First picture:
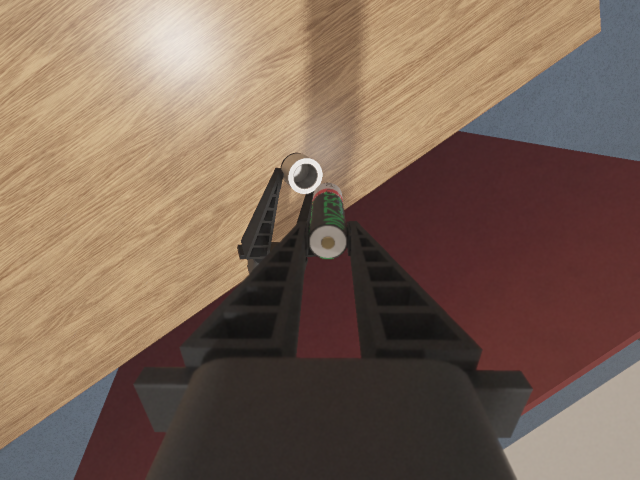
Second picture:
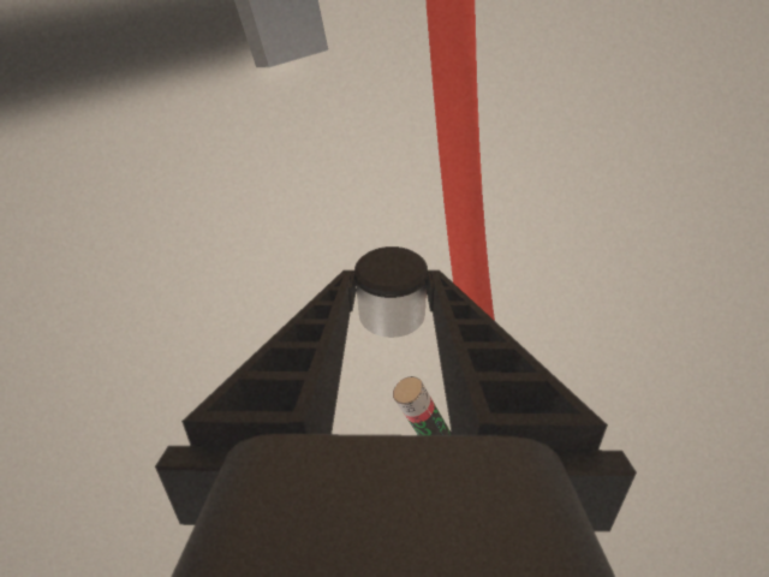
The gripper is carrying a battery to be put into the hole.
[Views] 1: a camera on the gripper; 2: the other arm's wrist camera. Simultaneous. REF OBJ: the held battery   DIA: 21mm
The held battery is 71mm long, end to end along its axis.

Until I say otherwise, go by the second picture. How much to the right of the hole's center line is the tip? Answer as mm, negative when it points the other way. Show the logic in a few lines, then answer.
Tip at [407, 389], hole at [392, 312]
Gap along the axis ≈ 70.3 mm
Pushed straight in, it lands at [408, 309]
Its miss has a component of 16.9 px to the right
Scale that way ≈ 1.96 px/mm
Offset = 16.9 / 1.96 = 8.6 mm
=> 8.6
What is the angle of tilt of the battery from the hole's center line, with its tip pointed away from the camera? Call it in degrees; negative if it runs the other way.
5
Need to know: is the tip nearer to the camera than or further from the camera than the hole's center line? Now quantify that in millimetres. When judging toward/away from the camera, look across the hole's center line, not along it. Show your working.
The second picture: tip at [407, 389], hole at [392, 312]
The first picture: tip at [327, 196], hole at [305, 176]
Let g be the gap along the axis, d the offset away from the second picture's camera, and s the offset to the right in the second picture
s ≈ 8.6 mm
In the second picture it looks 48.8 mm out along the axis: 0.72 g - 0.7 d + 0.02 s = 48.8
In the first picture it looks 2.1 mm across the axis (down is positive): -0.86 d + 0.5 s = 2.1
Solving: g = 70.0 mm, d = 2.6 mm
=> 2.6 mm further
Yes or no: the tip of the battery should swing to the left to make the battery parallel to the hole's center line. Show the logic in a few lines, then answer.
Tip at [407, 389]
50 mm back along its center line: [434, 432]
If it were straight, that would be at [406, 430]
The difference has a component of 27.2 px to the right
At about 1.41 px/mm, that's 27.2 / 1.41 = 19.3 mm
Its rear end leans asin(19.3 / 50) = 23° that way, so its tip points to the left
=> No
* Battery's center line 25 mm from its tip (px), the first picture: [327, 209]
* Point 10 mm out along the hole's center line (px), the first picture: [309, 179]
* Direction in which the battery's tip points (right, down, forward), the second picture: [-0.42, -0.76, -0.50]
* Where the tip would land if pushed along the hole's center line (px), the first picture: [297, 173]
